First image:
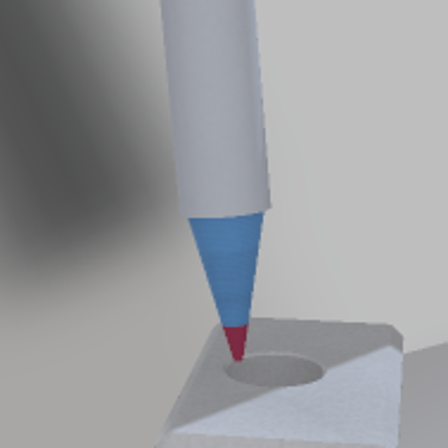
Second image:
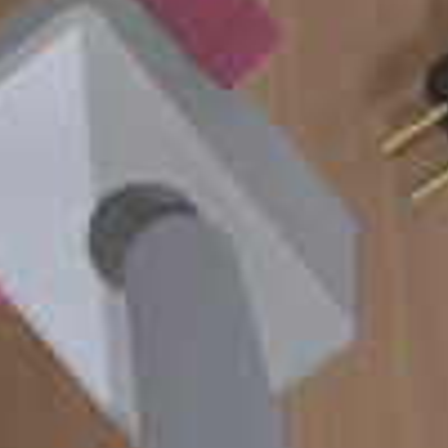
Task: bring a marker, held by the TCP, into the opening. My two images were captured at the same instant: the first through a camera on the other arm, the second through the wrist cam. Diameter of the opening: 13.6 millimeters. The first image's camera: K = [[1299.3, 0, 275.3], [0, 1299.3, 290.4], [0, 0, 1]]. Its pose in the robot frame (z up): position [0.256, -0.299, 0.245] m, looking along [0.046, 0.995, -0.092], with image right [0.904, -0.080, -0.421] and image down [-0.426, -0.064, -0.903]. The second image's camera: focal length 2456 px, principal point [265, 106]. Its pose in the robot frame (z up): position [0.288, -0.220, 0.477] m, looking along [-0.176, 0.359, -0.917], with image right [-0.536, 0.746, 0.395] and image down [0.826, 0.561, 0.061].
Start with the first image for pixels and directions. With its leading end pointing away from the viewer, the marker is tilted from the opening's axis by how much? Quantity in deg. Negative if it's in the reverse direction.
-5
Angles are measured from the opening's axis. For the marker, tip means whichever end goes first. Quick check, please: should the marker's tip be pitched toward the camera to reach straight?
No
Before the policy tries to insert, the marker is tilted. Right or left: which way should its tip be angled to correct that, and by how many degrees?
Left, 5 degrees
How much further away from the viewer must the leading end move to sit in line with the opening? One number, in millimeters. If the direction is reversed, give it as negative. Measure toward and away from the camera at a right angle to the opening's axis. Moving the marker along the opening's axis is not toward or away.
1
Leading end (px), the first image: [238, 360]
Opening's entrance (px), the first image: [274, 368]
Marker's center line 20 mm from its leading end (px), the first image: [226, 215]
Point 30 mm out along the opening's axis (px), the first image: [279, 153]
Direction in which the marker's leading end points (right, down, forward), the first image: [0.08, 0.98, 0.20]
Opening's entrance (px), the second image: [146, 241]
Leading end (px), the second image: [171, 211]
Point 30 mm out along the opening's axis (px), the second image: [120, 337]
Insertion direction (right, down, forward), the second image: [0.04, -0.27, 0.96]
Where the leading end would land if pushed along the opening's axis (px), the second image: [172, 207]
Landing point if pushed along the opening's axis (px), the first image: [238, 369]
